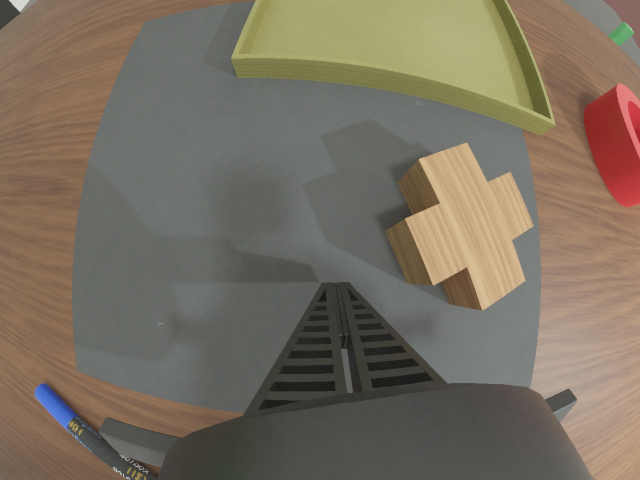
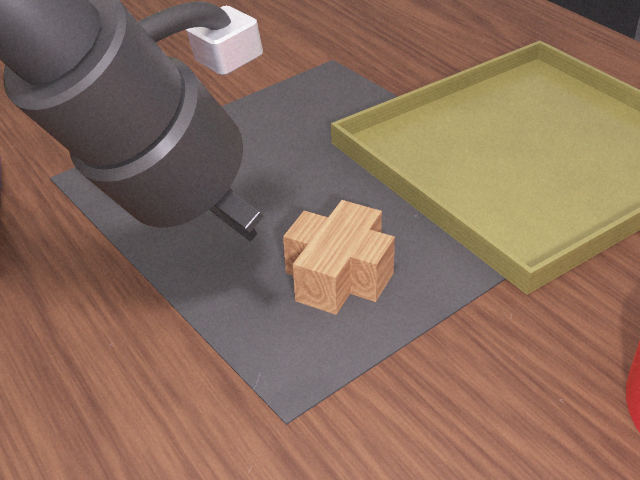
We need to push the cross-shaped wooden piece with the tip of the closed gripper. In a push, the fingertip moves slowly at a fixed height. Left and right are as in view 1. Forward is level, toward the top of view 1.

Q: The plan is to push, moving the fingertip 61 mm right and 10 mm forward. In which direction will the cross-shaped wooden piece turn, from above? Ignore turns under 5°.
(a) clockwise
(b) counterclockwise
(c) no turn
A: b
